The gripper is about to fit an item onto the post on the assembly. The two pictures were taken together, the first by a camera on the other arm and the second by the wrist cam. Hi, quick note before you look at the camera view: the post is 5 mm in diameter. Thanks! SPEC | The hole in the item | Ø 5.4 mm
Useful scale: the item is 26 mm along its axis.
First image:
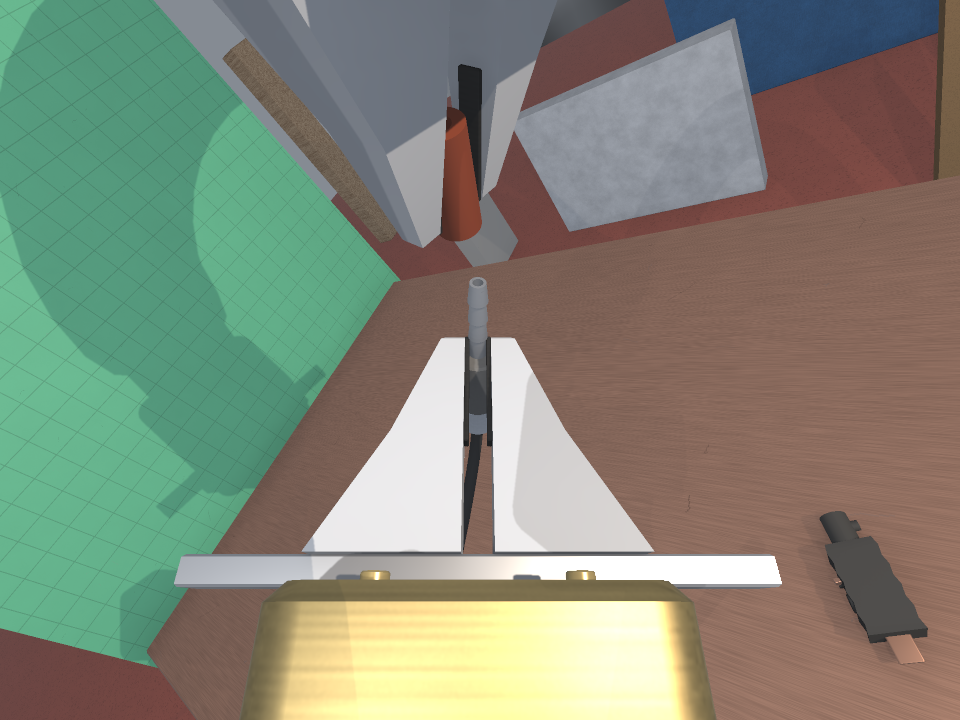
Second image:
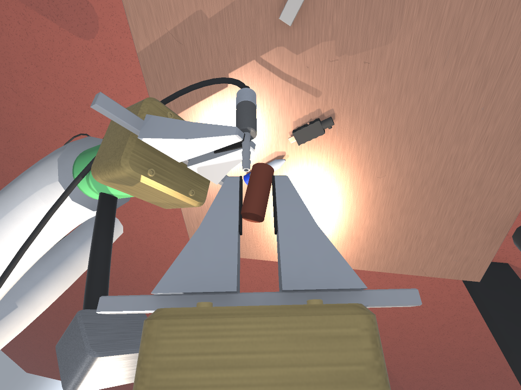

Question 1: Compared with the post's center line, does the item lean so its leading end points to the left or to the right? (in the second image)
right
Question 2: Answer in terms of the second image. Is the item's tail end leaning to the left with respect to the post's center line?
yes
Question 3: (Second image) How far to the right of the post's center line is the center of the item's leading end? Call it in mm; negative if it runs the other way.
8.8
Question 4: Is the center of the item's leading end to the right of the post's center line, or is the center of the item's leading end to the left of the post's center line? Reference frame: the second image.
right
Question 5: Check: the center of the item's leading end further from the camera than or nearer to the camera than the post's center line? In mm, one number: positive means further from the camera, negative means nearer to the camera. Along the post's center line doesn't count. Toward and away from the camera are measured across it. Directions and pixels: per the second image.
-11.1
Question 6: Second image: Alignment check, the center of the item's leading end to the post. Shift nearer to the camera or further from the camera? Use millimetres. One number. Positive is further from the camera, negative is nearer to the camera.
11.1
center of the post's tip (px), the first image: (477, 282)
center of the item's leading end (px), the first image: (459, 225)
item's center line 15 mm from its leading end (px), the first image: (448, 173)
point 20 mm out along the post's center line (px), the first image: (477, 205)
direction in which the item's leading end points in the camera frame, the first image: [0.12, 0.50, 0.86]
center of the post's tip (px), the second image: (246, 170)
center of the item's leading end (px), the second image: (263, 168)
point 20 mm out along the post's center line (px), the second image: (246, 203)
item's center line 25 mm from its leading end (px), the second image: (252, 215)
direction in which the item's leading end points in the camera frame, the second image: [0.20, -0.87, 0.45]
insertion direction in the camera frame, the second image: [-0.02, -0.89, 0.46]
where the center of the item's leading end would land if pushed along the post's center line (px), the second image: (262, 158)
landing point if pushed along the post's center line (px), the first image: (460, 246)
